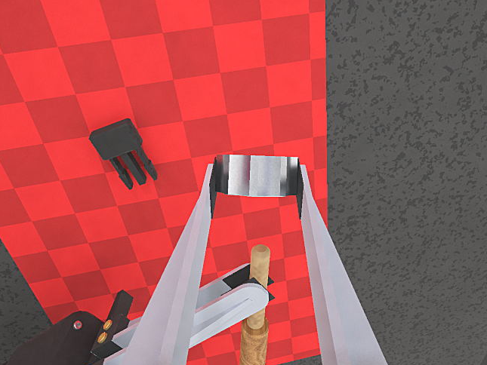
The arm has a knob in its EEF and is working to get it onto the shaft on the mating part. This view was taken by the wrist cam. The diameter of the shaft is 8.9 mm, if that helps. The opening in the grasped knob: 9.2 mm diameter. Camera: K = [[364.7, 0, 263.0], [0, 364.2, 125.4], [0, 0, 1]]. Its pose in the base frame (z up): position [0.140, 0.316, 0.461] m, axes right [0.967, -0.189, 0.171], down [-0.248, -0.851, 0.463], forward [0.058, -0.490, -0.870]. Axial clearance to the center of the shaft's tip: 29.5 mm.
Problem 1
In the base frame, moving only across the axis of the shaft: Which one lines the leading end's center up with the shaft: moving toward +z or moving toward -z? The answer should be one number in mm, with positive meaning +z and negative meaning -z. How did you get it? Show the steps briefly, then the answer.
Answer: Move to the right ≈ 3.7 mm, along [0.95, -0.24, 0.21]
Move away from the viewer ≈ -2.0 mm, along [0.19, -0.09, -0.98]
z: 3.7 × 0.21 + -2.0 × -0.98 = 2.7 mm
Answer: +2.7
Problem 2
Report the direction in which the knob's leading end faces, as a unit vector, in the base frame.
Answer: [-0.29, -0.80, 0.53]
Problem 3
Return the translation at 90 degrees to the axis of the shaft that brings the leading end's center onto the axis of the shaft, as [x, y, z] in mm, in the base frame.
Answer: [3.2, -0.7, 2.7]
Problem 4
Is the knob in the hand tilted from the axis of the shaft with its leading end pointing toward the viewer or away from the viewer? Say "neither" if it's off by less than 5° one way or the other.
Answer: toward
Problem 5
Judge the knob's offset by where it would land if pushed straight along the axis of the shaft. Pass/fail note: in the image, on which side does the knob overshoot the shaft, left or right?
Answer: Left
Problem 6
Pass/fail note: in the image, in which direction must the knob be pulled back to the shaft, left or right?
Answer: Right
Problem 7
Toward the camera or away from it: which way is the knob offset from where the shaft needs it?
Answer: Away
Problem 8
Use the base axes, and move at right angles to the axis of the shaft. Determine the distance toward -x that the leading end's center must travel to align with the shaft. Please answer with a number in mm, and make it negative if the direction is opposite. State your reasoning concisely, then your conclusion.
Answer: Move to the right ≈ 3.7 mm, along [0.95, -0.24, 0.21]
Move away from the viewer ≈ -2.0 mm, along [0.19, -0.09, -0.98]
x: 3.7 × 0.95 + -2.0 × 0.19 = 3.1 mm
Answer: -3.1
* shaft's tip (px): x=260, y=248
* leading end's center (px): x=256, y=192
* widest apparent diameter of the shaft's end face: 11 px
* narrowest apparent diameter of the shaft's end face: 8 px
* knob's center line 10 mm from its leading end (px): x=257, y=169
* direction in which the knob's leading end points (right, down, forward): [-0.04, 1.00, -0.09]
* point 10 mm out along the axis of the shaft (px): x=262, y=231
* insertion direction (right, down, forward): [-0.06, 0.90, 0.43]
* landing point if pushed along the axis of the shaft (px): x=253, y=244
